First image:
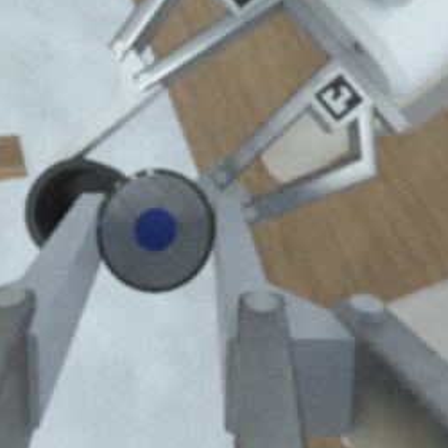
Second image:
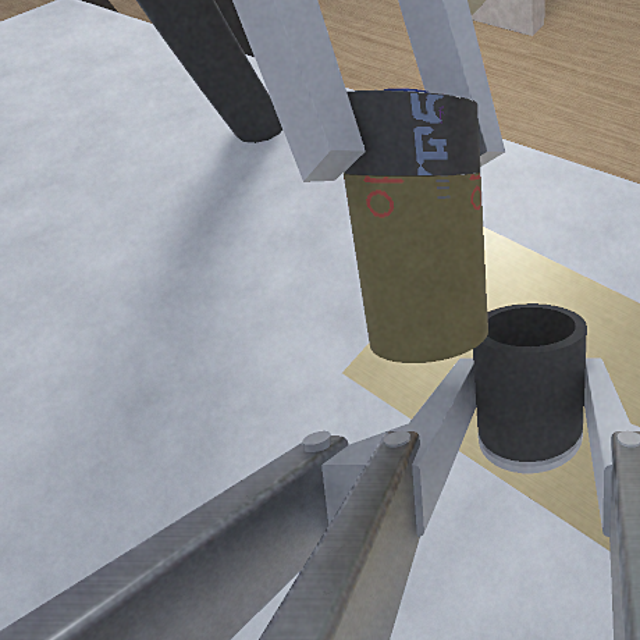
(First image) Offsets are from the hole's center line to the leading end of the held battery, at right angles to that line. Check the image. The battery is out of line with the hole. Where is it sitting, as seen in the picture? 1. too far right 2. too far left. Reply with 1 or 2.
1
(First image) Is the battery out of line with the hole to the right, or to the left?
right
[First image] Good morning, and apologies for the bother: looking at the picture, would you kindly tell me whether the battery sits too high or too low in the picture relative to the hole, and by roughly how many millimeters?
Too low, by 2.8 mm
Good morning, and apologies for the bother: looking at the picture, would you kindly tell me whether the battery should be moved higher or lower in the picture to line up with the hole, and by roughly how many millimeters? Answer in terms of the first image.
Higher, by 2.8 mm
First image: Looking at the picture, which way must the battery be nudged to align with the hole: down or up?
Up
